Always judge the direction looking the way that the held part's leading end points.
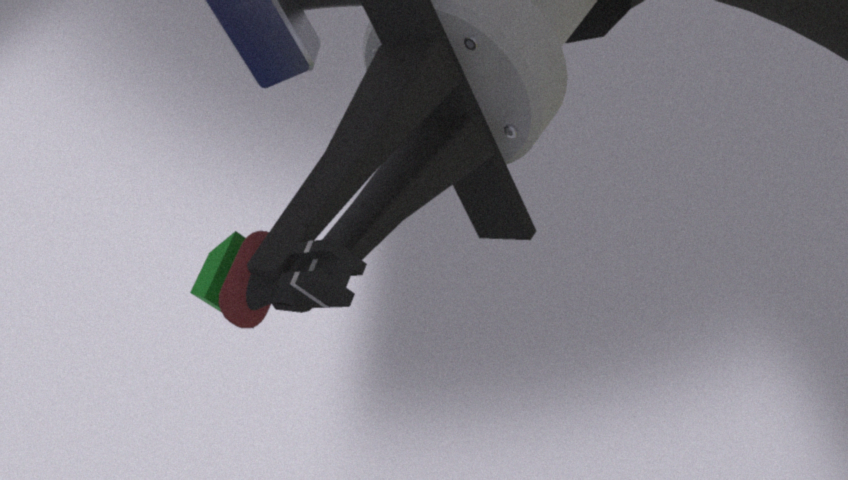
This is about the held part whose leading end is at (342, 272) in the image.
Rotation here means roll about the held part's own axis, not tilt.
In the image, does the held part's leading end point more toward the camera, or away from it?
Toward
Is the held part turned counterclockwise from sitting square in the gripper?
No
